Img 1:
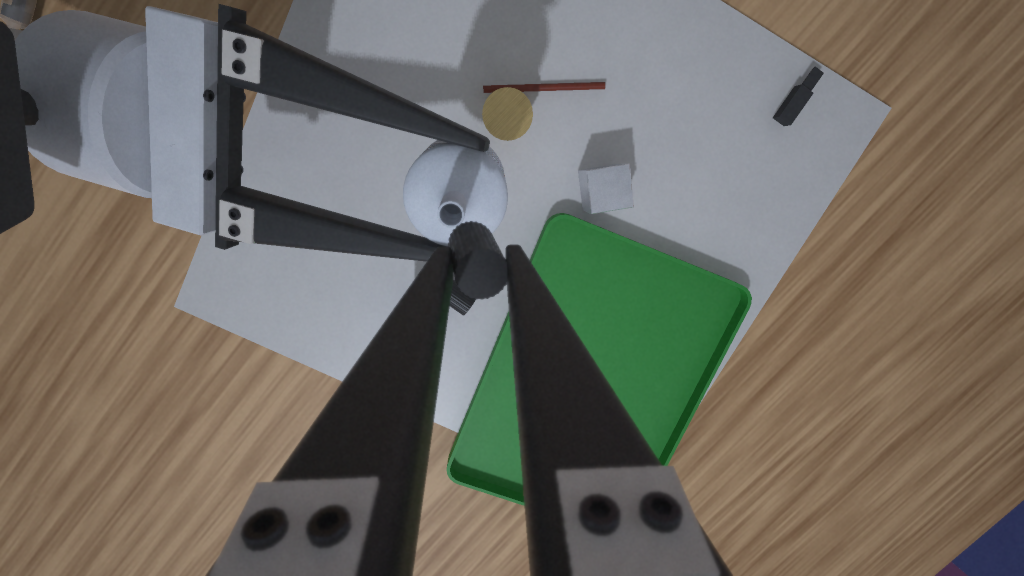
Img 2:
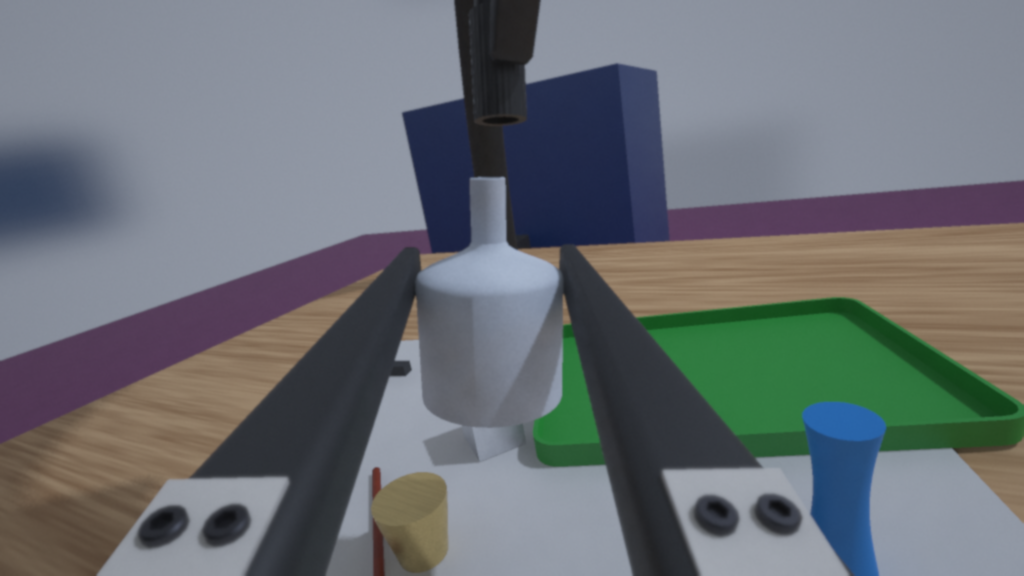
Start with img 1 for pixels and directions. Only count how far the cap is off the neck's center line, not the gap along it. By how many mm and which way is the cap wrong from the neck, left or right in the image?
9.2 mm right
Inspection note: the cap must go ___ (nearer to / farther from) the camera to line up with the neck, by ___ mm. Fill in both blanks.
Nearer to, 4.3 mm
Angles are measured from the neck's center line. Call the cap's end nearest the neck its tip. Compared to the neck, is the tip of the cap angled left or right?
Left.
